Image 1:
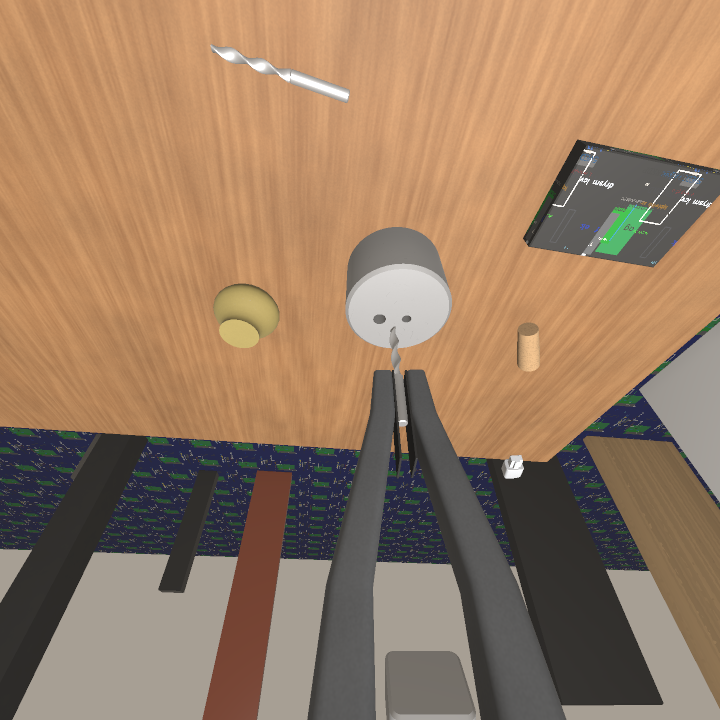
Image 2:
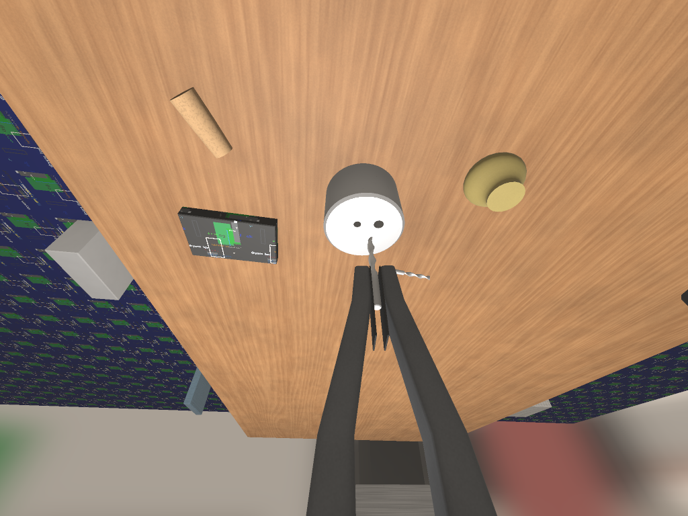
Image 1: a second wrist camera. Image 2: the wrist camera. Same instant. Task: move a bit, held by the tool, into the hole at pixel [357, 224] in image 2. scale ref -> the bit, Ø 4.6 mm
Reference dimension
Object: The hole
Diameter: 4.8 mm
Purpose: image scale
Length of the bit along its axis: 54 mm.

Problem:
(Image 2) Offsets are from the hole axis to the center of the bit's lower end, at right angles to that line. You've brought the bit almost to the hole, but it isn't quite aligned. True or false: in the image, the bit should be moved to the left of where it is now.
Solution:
True

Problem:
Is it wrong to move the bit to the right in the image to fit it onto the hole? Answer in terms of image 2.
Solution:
Yes

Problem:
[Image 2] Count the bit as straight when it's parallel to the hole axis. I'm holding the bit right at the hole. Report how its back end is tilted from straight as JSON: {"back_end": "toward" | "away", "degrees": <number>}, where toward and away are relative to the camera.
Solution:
{"back_end": "toward", "degrees": 3}

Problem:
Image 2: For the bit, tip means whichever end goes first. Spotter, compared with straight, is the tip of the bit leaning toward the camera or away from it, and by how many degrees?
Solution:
Away from the camera, 3°

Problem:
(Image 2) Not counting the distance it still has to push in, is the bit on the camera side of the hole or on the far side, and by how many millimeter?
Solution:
On the far side, 4 mm.

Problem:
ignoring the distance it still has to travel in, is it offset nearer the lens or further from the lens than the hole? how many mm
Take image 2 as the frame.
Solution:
further from the lens, 4 mm
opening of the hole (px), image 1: [406, 319]
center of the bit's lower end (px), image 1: [393, 329]
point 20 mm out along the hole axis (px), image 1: [410, 345]
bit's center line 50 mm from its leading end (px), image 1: [401, 416]
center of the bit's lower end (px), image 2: [370, 239]
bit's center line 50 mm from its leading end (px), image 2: [376, 301]
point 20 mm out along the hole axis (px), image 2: [358, 245]
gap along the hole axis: 11 mm
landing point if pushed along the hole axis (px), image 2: [369, 227]
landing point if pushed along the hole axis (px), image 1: [391, 314]
